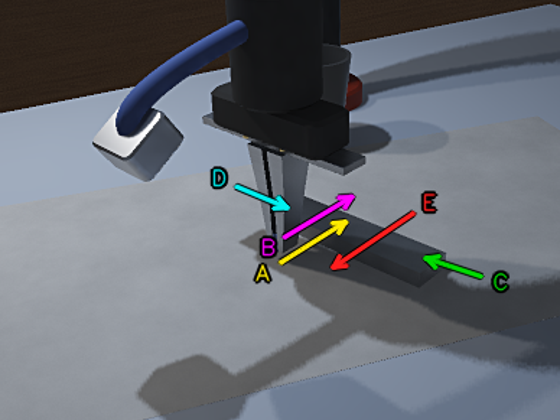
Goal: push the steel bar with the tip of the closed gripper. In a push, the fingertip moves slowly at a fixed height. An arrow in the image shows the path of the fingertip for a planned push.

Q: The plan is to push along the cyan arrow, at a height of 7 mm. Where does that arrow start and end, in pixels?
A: From (236, 186) to (286, 207)

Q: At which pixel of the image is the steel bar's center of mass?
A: (351, 235)

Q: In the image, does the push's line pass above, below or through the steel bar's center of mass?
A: Through it

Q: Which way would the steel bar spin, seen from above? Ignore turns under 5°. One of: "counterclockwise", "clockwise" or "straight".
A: straight
